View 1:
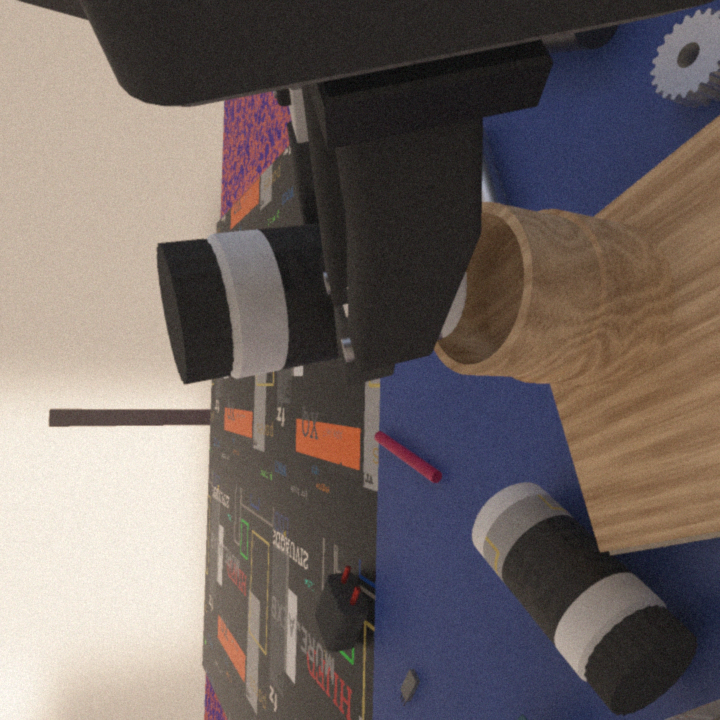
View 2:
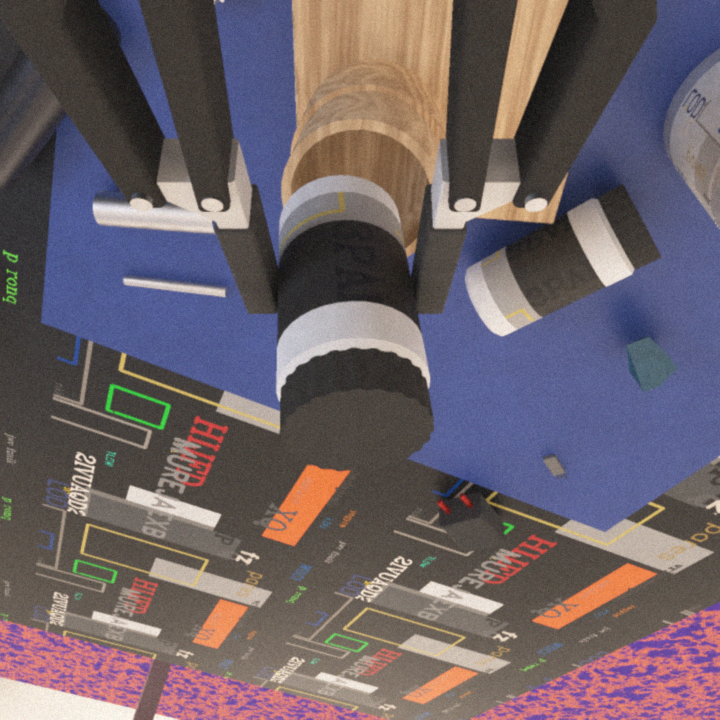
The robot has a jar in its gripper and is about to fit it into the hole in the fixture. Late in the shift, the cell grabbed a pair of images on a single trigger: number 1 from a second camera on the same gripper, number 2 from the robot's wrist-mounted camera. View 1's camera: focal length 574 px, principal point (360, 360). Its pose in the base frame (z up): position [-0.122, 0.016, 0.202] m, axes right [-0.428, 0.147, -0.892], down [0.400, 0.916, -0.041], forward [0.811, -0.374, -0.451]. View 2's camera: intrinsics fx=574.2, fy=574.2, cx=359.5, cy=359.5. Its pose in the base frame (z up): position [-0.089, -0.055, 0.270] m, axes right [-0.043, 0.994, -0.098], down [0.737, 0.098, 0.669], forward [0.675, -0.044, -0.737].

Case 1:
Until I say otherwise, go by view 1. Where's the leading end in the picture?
(434, 276)
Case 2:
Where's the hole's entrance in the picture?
(470, 289)
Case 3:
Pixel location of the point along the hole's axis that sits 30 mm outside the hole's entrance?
(390, 279)
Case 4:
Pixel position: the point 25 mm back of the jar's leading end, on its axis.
(364, 286)
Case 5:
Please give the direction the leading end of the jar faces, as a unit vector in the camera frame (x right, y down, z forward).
[0.90, -0.18, 0.39]
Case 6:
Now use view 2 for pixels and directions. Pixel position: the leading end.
(339, 224)
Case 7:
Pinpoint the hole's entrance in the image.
(360, 200)
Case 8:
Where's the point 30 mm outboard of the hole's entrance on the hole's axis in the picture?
(351, 246)
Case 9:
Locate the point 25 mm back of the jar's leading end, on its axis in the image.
(343, 274)
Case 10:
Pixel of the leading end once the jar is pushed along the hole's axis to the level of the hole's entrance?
(343, 209)
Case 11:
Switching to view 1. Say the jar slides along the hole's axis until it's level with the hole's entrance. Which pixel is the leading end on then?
(460, 279)
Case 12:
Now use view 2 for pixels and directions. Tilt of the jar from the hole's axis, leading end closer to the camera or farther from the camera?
closer
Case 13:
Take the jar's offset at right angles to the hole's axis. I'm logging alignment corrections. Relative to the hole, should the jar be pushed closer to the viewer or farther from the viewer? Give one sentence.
It should be pushed closer to the viewer.
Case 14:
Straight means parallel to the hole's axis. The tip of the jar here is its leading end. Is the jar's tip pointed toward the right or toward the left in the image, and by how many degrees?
Toward the left, 12°
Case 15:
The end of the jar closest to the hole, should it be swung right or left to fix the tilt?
It should be swung right.
